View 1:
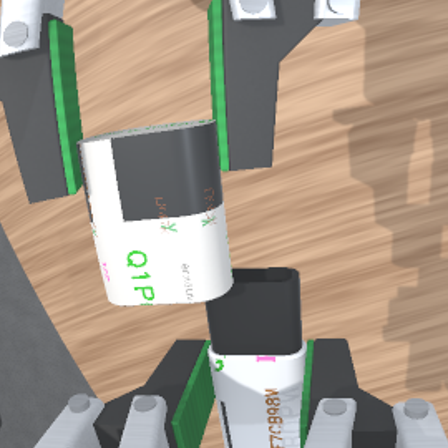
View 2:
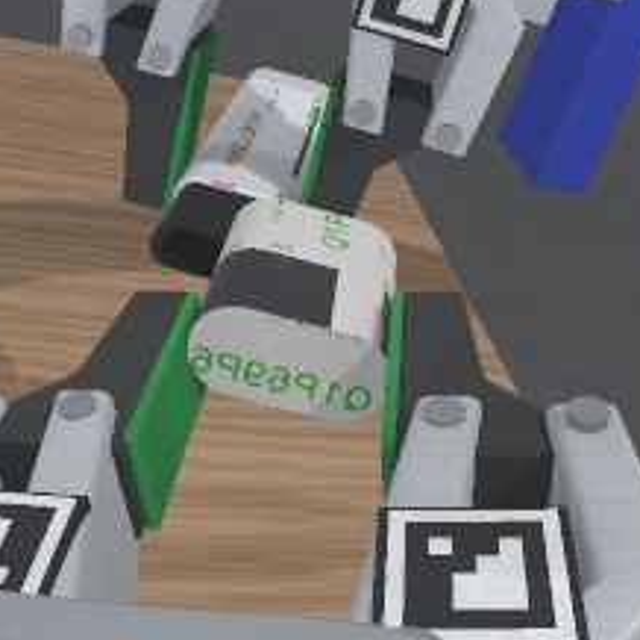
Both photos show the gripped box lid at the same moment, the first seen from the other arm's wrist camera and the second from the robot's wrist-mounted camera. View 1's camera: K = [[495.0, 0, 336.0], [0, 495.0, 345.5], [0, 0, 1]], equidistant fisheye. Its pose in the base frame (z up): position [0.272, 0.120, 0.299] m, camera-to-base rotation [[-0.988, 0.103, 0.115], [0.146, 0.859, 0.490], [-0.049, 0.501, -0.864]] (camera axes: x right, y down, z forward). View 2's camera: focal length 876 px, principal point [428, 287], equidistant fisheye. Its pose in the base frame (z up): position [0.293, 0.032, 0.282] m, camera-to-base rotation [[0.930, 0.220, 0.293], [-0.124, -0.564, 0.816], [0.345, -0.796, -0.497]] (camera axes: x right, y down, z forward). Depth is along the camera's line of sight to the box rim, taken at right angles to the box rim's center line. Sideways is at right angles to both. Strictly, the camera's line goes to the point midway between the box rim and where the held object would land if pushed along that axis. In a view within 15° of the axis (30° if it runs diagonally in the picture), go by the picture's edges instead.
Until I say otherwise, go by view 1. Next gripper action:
Shift the gripped box lid 17.4 mm right and 2.4 mm to the far side. Then slide it straight on.
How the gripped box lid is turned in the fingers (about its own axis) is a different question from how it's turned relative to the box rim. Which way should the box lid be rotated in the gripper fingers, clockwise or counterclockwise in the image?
Counterclockwise
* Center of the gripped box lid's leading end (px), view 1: [169, 289]
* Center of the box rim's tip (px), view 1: [250, 275]
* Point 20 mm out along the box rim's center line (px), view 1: [243, 184]
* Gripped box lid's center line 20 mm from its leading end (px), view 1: [153, 196]
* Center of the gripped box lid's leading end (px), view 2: [313, 247]
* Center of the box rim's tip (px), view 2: [210, 257]
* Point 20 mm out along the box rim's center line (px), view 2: [181, 321]
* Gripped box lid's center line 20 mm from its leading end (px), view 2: [299, 313]
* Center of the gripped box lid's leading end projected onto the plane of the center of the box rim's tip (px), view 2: [313, 246]
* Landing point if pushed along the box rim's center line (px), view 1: [169, 291]
